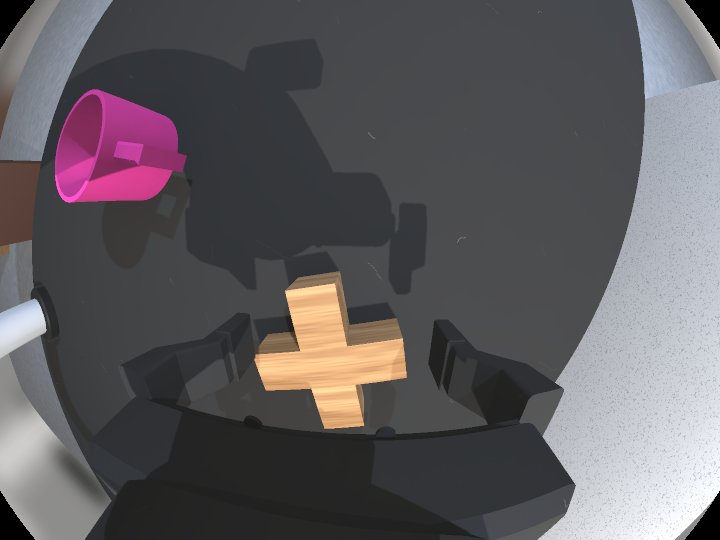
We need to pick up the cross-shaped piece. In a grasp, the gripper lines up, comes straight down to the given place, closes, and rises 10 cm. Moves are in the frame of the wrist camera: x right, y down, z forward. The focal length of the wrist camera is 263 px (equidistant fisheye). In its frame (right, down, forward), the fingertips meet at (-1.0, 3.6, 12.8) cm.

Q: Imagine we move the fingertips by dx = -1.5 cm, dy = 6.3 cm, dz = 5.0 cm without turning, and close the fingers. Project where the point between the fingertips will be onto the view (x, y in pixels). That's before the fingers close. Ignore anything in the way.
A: (325, 402)

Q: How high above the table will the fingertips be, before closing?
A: 2.1 cm

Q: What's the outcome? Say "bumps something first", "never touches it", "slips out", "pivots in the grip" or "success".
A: success

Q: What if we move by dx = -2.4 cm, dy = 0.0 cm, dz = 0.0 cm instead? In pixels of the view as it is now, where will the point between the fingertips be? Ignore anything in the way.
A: (293, 341)

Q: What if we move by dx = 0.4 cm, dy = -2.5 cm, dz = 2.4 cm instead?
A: (349, 289)
